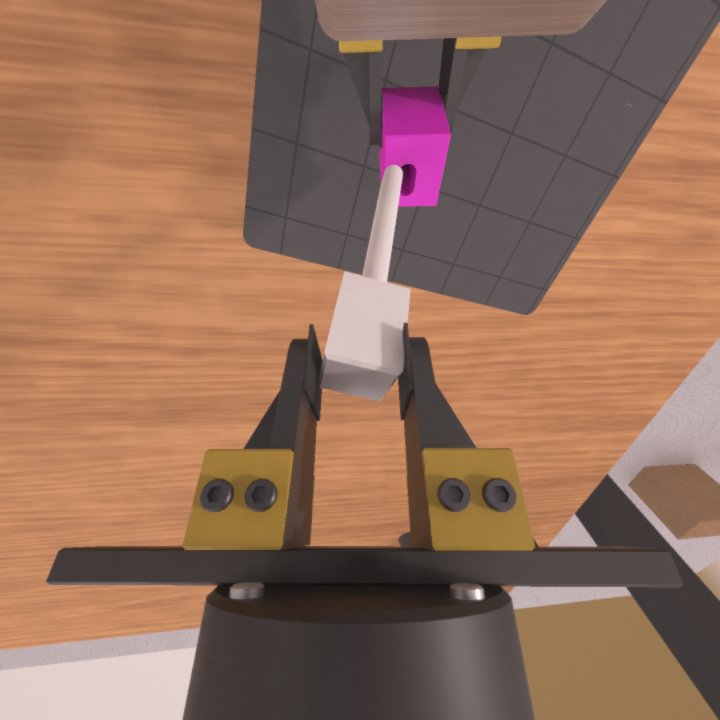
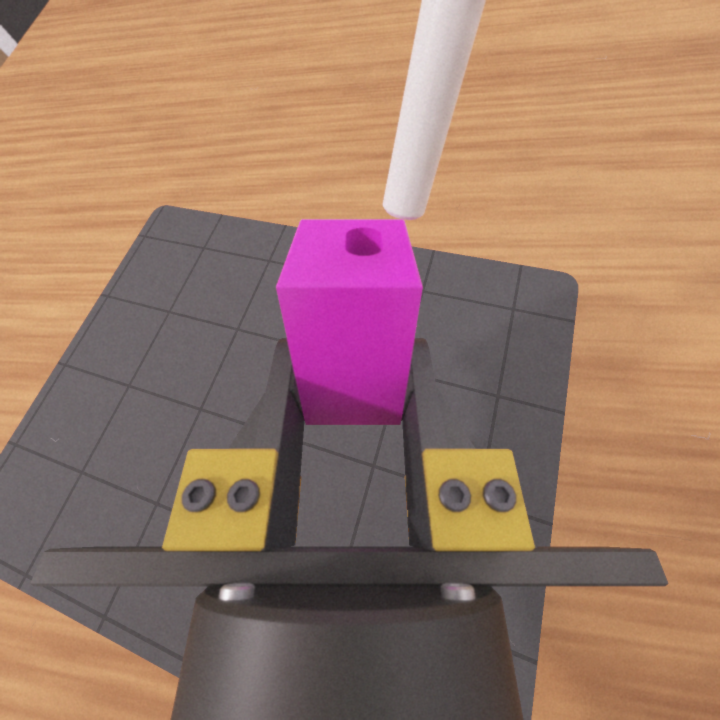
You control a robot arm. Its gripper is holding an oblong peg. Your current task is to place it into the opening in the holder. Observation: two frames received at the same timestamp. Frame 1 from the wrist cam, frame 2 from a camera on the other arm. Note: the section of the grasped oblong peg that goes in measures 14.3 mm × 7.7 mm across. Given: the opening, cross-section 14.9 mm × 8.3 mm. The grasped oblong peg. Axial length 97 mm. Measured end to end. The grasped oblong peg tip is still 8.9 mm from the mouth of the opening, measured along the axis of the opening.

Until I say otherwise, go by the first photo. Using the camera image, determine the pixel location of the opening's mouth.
x=406, y=180
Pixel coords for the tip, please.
x=391, y=181
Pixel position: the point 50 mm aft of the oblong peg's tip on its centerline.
x=376, y=262
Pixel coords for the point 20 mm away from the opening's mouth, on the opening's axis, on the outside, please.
x=409, y=208
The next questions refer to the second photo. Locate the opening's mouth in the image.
x=363, y=240
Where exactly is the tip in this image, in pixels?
x=404, y=206
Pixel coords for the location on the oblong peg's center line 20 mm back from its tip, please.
x=439, y=64
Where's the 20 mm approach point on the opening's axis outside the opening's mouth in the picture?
x=364, y=130
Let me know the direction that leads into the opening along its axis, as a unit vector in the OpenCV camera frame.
[0.00, 0.72, 0.70]
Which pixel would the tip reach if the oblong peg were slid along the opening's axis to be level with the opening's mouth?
x=400, y=251
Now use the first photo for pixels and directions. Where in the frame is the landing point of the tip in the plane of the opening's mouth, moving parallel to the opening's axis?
x=390, y=169
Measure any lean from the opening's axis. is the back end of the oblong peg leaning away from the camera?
no
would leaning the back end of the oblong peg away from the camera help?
yes
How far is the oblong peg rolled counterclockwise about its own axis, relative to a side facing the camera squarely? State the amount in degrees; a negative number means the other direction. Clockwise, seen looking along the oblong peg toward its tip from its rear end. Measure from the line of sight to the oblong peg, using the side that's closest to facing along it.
-6.8
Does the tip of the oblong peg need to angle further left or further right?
Further left
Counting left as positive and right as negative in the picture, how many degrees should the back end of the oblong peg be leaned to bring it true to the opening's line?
-8.2°
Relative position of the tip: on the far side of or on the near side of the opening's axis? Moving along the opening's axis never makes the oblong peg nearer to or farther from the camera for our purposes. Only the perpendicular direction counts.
Near side
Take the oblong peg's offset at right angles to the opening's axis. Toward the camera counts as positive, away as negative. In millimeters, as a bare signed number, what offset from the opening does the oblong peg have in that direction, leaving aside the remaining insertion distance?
6.6
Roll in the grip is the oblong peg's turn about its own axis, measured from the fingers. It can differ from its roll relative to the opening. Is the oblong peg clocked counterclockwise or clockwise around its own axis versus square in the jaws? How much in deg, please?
Clockwise, 13.3°
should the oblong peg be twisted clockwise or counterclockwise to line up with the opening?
counterclockwise
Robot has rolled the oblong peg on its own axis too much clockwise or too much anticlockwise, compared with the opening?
clockwise
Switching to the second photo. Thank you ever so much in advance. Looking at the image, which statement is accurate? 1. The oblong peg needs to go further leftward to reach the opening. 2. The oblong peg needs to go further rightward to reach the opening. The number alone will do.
1
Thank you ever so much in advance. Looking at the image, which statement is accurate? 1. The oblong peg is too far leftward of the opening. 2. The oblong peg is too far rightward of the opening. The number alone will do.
2
